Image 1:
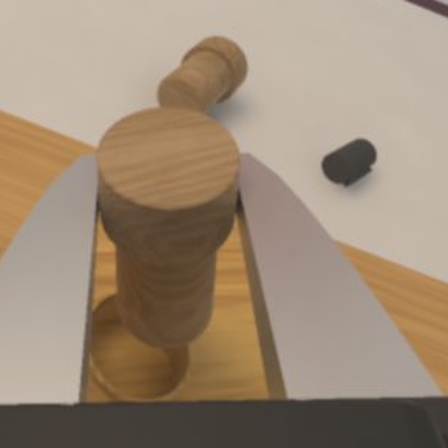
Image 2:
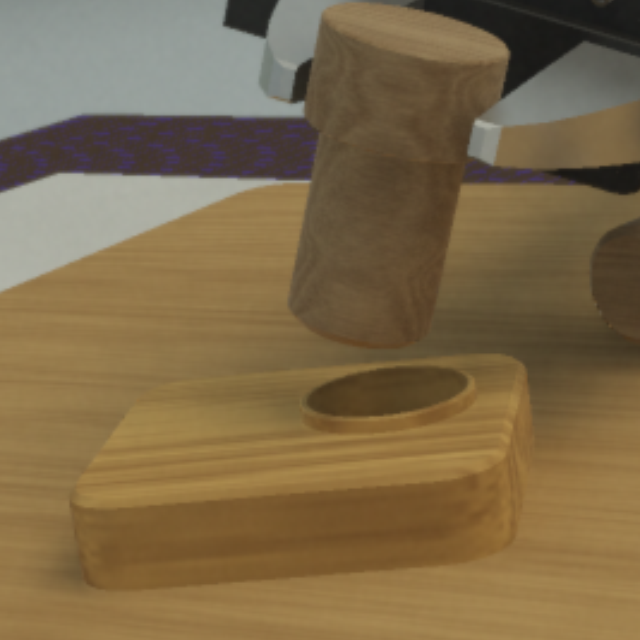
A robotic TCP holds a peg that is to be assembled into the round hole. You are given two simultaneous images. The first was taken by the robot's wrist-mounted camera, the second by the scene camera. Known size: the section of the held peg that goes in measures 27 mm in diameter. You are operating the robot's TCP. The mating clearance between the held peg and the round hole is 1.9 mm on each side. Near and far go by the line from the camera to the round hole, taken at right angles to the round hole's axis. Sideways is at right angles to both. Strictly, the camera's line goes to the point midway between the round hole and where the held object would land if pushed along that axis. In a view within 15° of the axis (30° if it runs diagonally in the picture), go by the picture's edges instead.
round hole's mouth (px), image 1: (138, 341)
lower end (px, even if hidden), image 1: (165, 304)
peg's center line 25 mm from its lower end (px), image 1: (166, 243)
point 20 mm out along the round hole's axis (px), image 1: (161, 295)
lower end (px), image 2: (357, 324)
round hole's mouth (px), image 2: (387, 391)
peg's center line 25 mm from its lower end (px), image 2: (382, 198)
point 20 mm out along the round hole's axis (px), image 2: (373, 288)
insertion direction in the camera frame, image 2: [0.11, 0.95, 0.29]
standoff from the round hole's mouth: 13.8 mm
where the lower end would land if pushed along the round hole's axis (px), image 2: (366, 395)
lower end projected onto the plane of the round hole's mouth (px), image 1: (149, 335)
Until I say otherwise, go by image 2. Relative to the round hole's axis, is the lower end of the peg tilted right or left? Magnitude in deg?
left, 18°
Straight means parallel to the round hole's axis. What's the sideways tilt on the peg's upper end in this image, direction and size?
Right, 18°
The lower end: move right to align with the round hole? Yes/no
yes
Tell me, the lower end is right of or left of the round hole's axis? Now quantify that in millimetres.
left, 4.0 mm
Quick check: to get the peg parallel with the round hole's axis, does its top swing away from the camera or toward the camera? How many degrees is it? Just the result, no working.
away, 6°
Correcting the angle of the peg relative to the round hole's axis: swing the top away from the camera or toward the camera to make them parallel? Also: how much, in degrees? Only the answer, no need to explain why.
away, 6°
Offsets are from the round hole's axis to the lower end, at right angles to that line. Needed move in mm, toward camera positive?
-0.9 mm
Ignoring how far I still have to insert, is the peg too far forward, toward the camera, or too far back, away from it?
It's too far forward.
